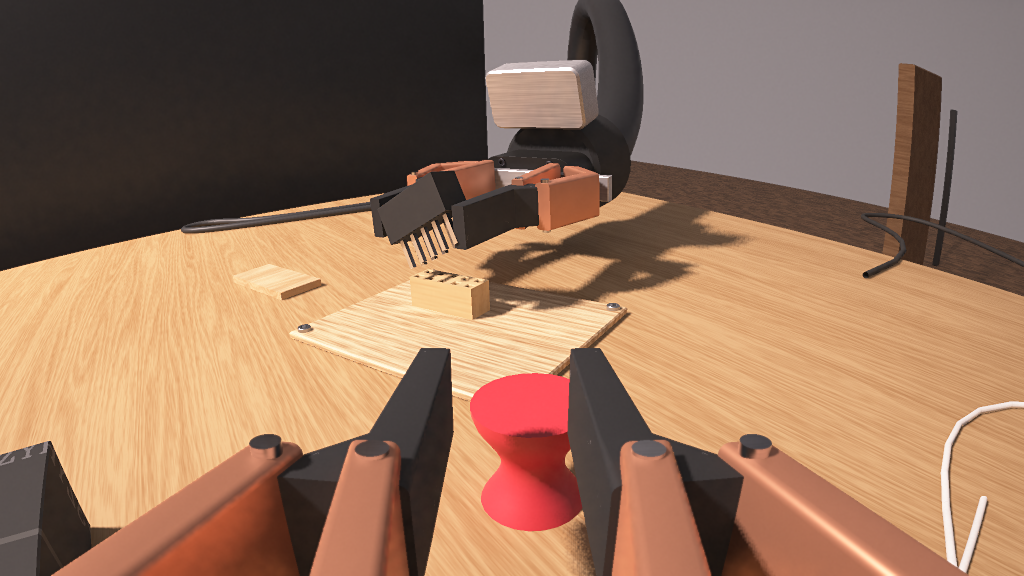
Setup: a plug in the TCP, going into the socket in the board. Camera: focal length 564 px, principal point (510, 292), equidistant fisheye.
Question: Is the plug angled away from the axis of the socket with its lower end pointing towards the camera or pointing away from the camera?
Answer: Towards
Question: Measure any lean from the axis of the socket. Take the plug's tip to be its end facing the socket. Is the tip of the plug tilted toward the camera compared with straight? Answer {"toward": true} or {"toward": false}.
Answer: {"toward": true}
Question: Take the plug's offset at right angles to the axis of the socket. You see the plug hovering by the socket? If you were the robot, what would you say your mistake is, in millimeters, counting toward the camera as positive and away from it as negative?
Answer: +5.1 mm
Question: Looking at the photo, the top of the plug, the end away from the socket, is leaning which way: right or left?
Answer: left
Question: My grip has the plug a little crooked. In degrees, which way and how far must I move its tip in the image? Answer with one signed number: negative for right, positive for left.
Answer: 17.9°
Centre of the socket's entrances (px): (448, 278)
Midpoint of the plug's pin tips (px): (440, 254)
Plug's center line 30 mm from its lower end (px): (417, 198)
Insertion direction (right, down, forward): [0.03, 0.94, 0.34]
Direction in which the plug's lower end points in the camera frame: [0.38, 0.92, -0.03]
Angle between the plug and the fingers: 81.9°
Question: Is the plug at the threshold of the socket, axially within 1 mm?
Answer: No
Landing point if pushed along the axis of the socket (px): (442, 282)
